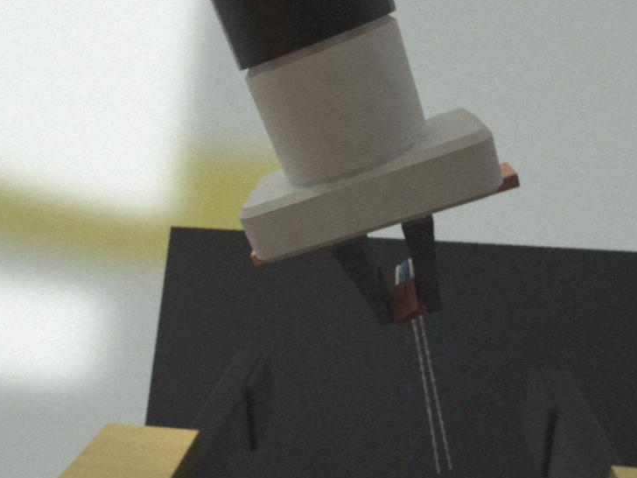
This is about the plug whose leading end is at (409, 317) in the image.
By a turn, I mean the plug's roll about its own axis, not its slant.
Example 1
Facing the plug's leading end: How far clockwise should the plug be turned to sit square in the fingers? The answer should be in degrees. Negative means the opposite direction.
29

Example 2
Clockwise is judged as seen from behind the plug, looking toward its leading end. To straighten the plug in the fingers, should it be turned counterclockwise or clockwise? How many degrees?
29° counterclockwise

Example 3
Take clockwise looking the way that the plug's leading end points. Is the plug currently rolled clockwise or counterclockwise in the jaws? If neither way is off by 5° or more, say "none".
clockwise
